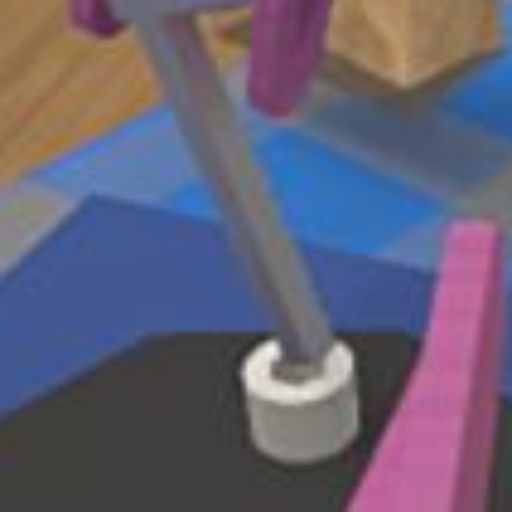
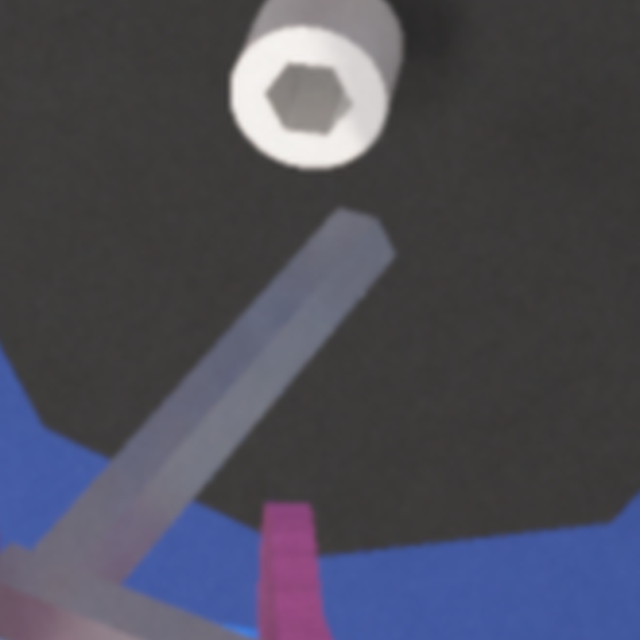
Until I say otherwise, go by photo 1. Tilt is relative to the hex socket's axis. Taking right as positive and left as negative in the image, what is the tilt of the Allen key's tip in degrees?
15°
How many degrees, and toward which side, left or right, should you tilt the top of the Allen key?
15 degrees, right
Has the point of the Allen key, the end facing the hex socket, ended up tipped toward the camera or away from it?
Toward the camera
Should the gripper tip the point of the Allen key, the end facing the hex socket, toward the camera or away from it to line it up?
Away from it
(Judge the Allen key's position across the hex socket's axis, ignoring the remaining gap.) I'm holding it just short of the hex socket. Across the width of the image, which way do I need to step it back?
To the left.
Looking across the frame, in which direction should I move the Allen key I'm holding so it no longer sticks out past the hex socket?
To the left.
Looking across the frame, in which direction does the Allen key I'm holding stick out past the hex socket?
To the right.
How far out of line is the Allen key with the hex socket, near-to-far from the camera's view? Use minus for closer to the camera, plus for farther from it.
-9 mm
